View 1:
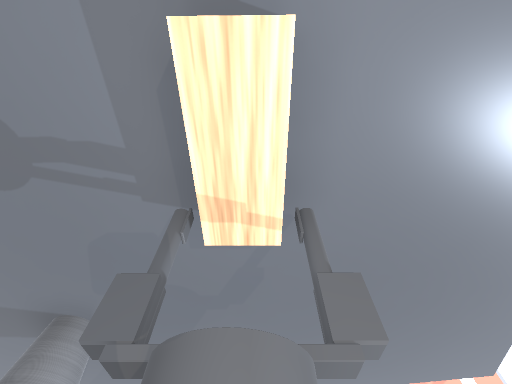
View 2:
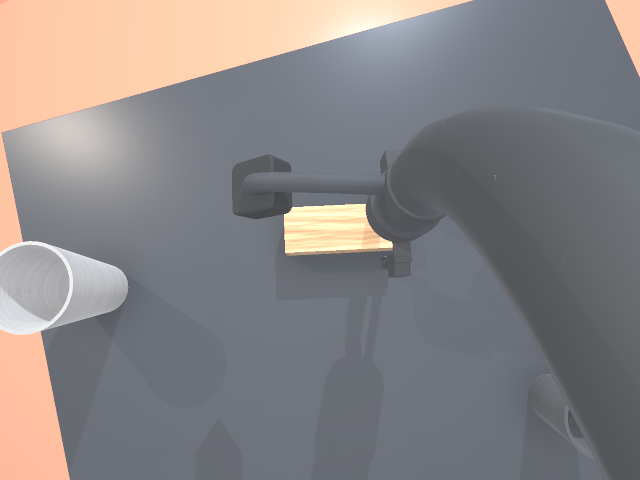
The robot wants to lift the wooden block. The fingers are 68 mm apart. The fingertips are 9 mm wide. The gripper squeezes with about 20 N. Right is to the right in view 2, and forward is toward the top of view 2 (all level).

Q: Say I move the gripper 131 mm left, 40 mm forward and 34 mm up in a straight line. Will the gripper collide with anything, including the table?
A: Yes
